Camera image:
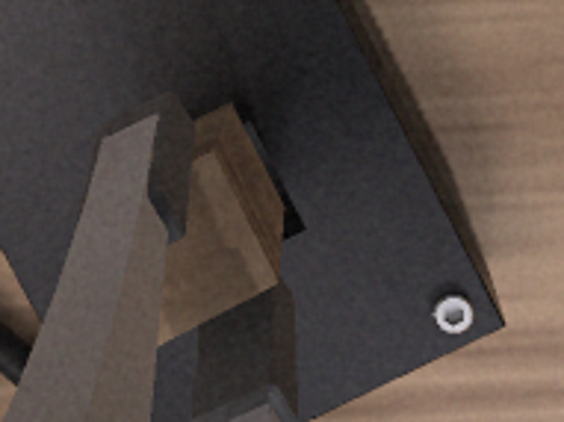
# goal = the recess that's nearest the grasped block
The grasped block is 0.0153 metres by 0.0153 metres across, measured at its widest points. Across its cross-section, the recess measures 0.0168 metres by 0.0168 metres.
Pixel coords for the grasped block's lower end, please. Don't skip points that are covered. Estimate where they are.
(205,181)
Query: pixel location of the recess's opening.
(222,202)
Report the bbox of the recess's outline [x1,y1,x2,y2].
[138, 121, 306, 284]
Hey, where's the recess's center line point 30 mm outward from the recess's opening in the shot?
(212,301)
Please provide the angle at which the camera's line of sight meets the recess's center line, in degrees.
21°
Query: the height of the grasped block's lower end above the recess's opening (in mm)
5.0 mm
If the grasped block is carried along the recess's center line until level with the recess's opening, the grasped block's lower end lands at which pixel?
(207,167)
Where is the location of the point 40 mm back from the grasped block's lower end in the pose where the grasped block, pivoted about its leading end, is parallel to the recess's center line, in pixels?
(186,319)
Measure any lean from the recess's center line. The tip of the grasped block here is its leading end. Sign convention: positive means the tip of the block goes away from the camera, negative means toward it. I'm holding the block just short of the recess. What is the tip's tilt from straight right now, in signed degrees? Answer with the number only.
10
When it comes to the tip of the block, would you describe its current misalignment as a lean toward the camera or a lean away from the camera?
Away
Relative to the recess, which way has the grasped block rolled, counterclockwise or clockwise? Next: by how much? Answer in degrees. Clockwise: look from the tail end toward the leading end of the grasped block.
0°
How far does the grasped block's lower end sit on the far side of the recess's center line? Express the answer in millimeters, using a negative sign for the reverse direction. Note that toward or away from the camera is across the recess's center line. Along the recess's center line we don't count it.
-4.6
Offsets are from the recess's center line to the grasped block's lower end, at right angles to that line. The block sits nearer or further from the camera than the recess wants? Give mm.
Nearer, 4.6 mm.
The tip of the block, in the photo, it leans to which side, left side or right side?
right
